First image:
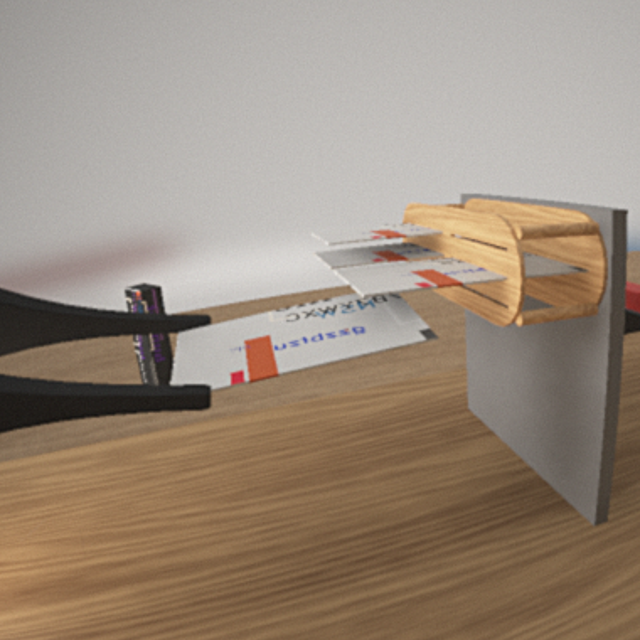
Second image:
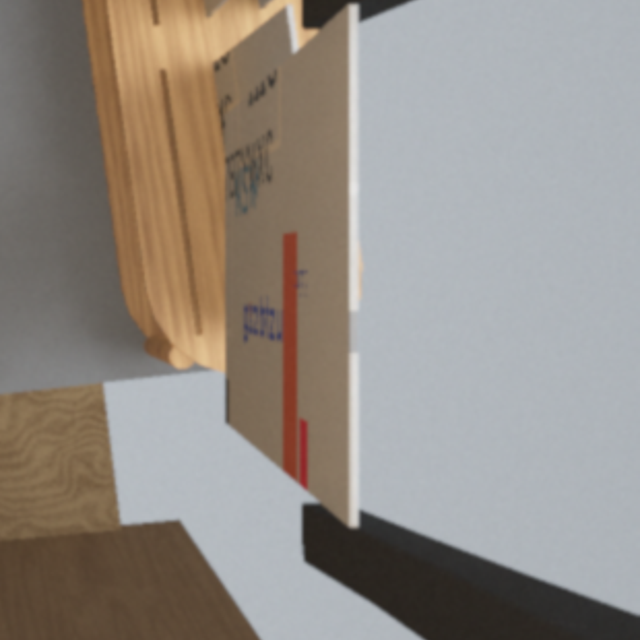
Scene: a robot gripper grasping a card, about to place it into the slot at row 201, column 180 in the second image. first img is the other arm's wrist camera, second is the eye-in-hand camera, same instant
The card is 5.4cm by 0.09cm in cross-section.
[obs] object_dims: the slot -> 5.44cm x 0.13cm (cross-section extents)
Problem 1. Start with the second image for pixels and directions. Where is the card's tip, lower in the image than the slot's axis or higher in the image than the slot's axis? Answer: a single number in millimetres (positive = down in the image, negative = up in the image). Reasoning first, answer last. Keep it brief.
Tip at (227, 268), slot at (180, 201)
Gap along the axis ≈ 31.3 mm
Pushed straight in, it lands at (191, 268)
Its miss has a component of 66.9 px down in the image
Scale that way ≈ 4.94 px/mm
Offset = 66.9 / 4.94 = 13.5 mm
So: 13.5
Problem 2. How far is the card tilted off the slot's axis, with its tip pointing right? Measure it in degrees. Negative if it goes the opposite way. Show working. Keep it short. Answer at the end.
Tip at (227, 268)
50 mm back along its center line: (284, 267)
If it were straight, that would be at (316, 268)
The difference has a component of 31.5 px left
At about 7.98 px/mm, that's 31.5 / 7.98 = 3.9 mm
Its rear end leans asin(3.9 / 50) = 4° that way, so its tip points right
So: 4
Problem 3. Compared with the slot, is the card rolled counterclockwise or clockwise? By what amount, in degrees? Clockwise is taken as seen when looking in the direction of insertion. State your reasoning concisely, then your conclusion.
Across its tip, its midline runs from (227, 123) to (227, 414)
Matched to the slot, that would run from (207, 124) to (248, 414)
So it's rolled about 7° clockwise
So: clockwise, 7°
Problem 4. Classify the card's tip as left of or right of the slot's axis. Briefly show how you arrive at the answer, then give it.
Tip at (227, 268), slot at (180, 201)
Gap along the axis ≈ 31.3 mm
Pushed straight in, it lands at (191, 268)
Its miss has a component of 10.5 px right
Scale that way ≈ 5.16 px/mm
Offset = 10.5 / 5.16 = 2.0 mm
So: right
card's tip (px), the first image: (412, 309)
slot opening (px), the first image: (477, 293)
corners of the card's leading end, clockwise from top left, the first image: (393, 286), (437, 335), (437, 337), (393, 288)
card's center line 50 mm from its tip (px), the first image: (274, 339)
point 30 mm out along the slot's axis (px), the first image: (405, 302)
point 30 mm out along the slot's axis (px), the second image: (213, 192)
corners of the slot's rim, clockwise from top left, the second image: (159, 74), (166, 73), (201, 329), (195, 330)
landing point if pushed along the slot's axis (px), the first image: (492, 299)
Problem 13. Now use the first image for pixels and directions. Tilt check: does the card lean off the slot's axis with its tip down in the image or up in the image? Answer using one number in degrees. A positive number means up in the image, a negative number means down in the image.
4
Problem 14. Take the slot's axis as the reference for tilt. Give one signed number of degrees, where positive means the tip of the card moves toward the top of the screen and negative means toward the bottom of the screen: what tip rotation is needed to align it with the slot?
-4
